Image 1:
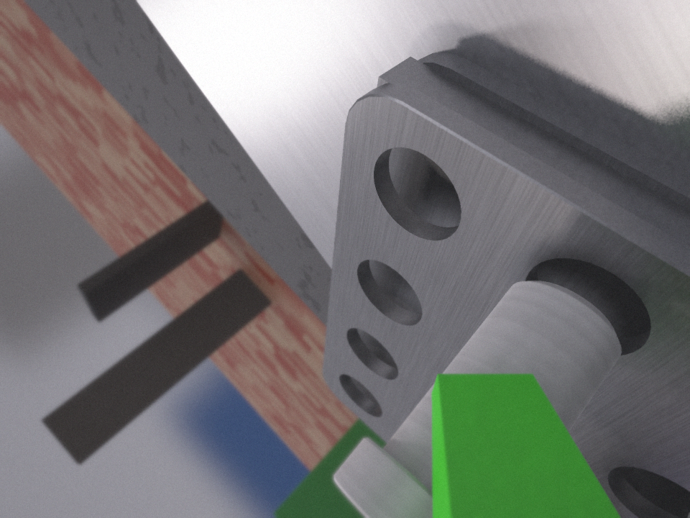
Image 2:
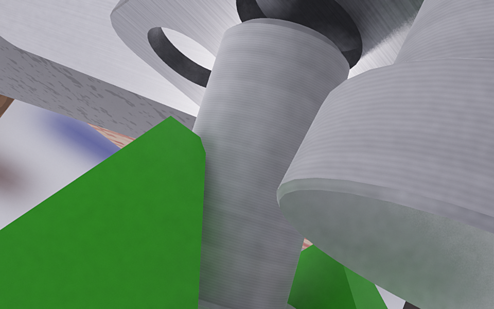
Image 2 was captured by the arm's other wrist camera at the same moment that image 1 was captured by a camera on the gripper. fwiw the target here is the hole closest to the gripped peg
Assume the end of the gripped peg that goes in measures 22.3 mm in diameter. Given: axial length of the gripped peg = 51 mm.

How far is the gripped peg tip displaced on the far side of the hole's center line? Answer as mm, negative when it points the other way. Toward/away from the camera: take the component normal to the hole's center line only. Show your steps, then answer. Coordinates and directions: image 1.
Image 1: tip at (567, 314), hole at (582, 308)
Image 2: tip at (287, 46), hole at (296, 30)
Let g be the gap along the axis, d the offset away from image 1's camera, and s the offset to the right in image 1
s ≈ -1.6 mm
In image 1 it looks 2.4 mm out along the axis: 0.75 g + 0.66 d + 0.01 s = 2.4
In image 2 it looks 0.2 mm across the axis (right is positive): 0.91 d + 0.42 s = 0.2
Solving: g = 2.4 mm, d = 1.0 mm
Answer: 1.0

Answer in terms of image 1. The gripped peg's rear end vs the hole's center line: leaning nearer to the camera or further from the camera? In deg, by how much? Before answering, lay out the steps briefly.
If it were straight, the gripped peg would be seen about 50° from end-on
It's seen about 65° from end-on
Its rear end leans 65 - 50 = 15° further from the camera, so its tip points nearer to the camera
Answer: 15 degrees further

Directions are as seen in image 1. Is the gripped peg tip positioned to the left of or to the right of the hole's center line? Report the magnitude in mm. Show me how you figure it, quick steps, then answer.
Tip at (567, 314), hole at (582, 308)
Gap along the axis ≈ 2.5 mm
Pushed straight in, it lands at (572, 306)
Its miss has a component of 9.0 px to the left
Scale that way ≈ 5.73 px/mm
Offset = 9.0 / 5.73 = 1.6 mm
Answer: 1.6 mm left

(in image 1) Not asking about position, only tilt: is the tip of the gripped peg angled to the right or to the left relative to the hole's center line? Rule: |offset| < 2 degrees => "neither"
neither
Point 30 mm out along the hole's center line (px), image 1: (500, 424)
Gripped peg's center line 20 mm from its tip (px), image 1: (506, 396)
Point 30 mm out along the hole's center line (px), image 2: (208, 181)
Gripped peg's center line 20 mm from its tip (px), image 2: (255, 157)
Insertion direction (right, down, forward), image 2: [0.47, -0.84, 0.28]
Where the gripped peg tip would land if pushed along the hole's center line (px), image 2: (294, 35)
